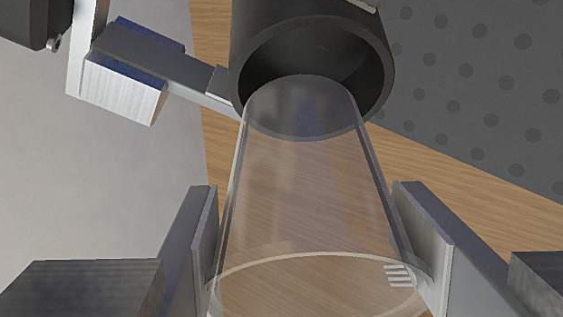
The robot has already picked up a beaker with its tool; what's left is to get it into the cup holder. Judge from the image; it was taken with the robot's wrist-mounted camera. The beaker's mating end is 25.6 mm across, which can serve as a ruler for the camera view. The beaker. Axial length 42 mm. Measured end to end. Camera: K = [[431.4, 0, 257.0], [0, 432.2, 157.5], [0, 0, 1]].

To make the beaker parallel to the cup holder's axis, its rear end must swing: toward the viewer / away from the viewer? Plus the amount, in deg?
Away, 0.3°

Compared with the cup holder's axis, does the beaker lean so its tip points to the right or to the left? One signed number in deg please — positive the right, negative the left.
0.4

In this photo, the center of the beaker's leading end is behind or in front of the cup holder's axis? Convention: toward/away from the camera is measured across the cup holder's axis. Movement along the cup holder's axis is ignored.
Behind

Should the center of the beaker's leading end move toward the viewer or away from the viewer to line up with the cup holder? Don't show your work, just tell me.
Toward
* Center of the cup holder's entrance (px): (310, 88)
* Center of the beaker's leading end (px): (299, 118)
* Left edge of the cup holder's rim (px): (239, 97)
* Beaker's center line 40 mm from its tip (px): (313, 292)
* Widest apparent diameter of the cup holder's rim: 147 px
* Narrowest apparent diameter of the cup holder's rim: 109 px
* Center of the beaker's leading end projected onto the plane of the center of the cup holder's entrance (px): (297, 93)
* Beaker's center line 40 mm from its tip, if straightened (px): (315, 293)
